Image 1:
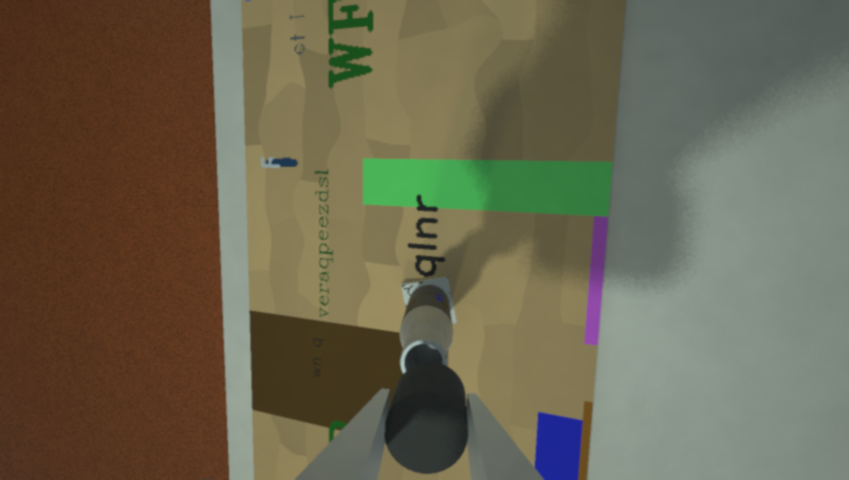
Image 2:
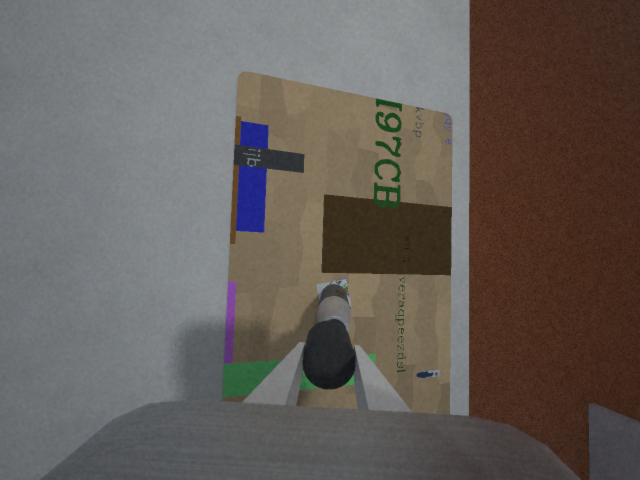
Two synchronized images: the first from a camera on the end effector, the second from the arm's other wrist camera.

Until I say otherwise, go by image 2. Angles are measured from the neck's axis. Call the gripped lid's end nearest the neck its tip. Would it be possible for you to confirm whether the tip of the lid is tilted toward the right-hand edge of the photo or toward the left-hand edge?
It is tilted toward the left-hand edge.

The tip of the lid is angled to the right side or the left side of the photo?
It is angled to the left side.

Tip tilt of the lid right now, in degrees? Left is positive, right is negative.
+2.0°

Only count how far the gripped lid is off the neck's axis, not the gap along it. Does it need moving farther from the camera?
Yes.

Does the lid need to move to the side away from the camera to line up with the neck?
Yes

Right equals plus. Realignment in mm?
3 mm
